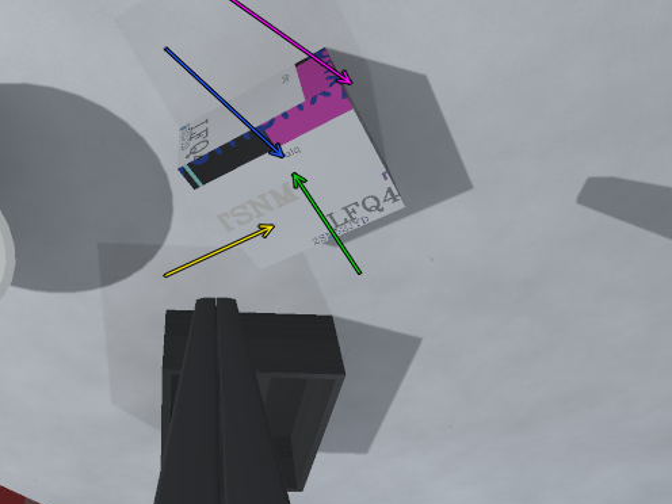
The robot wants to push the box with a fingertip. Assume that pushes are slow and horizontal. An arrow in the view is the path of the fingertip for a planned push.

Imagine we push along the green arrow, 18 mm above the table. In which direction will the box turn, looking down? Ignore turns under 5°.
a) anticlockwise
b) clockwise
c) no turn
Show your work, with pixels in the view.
The push goes from [359, 272] to [294, 174].
In the view, it goes mostly up.
The center of mass is at [290, 166]. Projected to the push's height, it's at [291, 172].
The push's line passes through the center of mass.
Pushing up, through the center of mass, slides it with almost no turn.
Answer: c
